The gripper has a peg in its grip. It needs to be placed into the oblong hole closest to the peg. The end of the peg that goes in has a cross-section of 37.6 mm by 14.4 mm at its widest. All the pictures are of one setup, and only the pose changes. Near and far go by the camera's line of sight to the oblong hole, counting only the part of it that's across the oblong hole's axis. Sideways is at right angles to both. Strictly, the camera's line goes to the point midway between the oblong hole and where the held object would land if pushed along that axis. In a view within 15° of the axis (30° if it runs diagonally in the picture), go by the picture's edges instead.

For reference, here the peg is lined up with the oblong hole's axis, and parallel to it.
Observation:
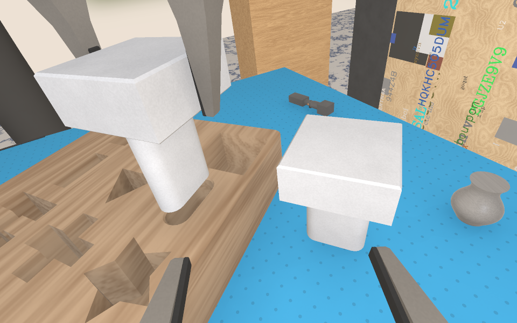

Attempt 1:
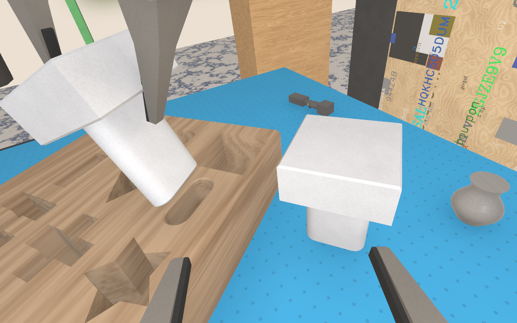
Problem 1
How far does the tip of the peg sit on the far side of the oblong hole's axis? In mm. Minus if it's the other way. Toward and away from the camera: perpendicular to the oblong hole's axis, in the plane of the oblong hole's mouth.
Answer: 5
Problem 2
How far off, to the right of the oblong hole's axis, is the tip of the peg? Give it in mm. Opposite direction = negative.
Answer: -3
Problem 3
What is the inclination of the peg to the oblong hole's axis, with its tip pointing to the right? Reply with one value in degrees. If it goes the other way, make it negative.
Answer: 15
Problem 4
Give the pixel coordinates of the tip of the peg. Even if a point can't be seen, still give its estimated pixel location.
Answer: (177, 183)
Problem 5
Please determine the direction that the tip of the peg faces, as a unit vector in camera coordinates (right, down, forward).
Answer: [0.44, 0.77, 0.46]
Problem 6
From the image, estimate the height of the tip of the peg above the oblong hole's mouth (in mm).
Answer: 11 mm

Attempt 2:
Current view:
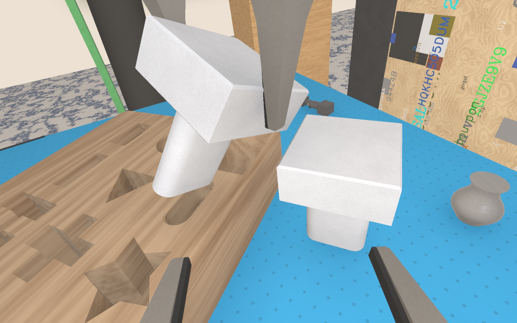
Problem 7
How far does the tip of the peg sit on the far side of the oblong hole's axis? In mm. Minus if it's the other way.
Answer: 0
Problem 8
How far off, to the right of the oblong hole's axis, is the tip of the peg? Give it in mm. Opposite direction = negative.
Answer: 0
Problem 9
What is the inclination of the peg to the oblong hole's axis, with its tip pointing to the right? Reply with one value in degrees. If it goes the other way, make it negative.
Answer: -30
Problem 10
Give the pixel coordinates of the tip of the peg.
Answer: (183, 183)
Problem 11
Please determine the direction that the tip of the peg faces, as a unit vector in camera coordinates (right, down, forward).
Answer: [-0.43, 0.75, 0.49]
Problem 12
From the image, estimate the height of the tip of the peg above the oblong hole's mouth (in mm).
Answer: 13 mm
